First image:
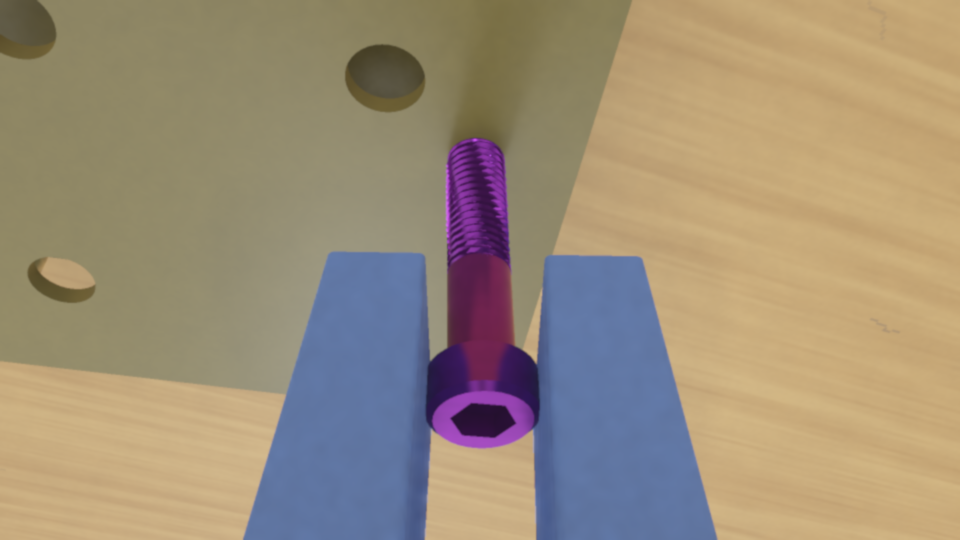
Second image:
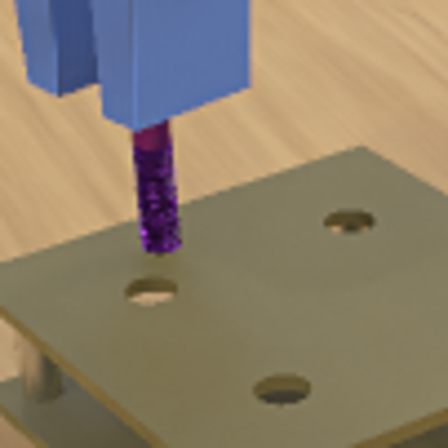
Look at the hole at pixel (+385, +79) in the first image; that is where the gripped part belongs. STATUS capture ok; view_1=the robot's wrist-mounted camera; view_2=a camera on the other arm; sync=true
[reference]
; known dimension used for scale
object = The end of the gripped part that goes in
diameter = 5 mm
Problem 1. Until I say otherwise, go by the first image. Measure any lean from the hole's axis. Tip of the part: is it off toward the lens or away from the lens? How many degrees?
Toward the lens, 2°

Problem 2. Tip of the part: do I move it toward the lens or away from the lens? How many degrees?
Away from the lens, 2°

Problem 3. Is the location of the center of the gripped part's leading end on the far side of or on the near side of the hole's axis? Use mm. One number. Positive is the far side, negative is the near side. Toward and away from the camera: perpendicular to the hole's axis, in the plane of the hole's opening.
7

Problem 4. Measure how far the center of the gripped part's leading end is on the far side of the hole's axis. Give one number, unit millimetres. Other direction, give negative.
7

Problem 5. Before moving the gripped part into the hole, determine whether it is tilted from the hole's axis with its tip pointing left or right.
left

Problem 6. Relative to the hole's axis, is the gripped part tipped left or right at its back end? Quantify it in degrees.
right, 2°
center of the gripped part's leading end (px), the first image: [475, 158]
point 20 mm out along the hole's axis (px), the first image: [359, 255]
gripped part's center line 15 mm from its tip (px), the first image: [479, 292]
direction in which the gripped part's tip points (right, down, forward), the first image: [-0.01, -0.74, 0.68]
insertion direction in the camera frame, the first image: [0.02, -0.71, 0.71]
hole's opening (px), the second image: [151, 290]
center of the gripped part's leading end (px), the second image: [161, 246]
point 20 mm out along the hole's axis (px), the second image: [134, 131]
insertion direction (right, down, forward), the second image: [0.02, 0.78, 0.62]
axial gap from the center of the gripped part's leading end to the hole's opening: 0 mm
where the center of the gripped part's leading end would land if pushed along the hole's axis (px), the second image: [161, 248]
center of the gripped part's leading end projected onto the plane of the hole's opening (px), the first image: [475, 156]
